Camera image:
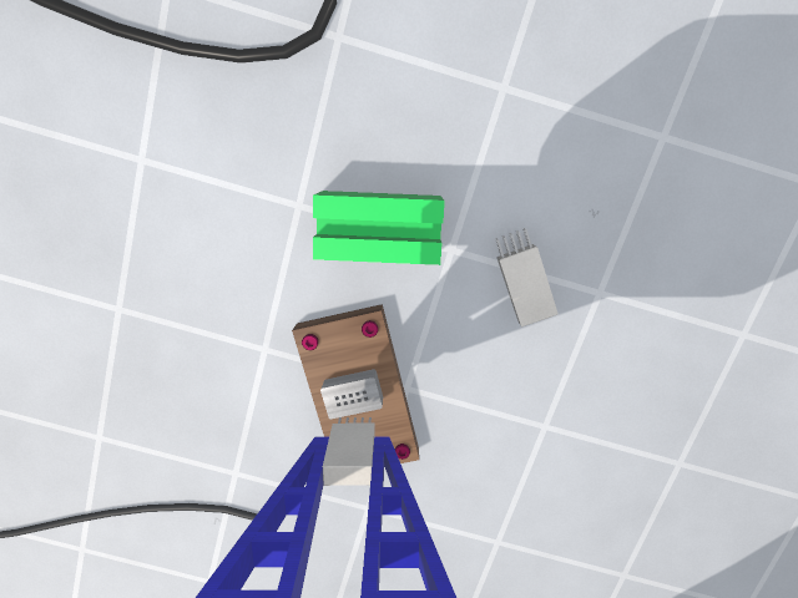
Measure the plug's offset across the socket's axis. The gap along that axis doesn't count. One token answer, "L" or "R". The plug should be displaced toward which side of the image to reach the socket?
L
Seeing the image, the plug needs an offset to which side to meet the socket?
The left
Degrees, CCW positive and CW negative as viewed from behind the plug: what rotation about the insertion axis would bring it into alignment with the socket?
13.0°
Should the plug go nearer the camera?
Yes
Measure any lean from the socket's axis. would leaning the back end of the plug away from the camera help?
yes
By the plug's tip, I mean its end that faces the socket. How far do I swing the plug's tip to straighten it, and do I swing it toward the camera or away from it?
1.8°, toward the camera
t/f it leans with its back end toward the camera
true
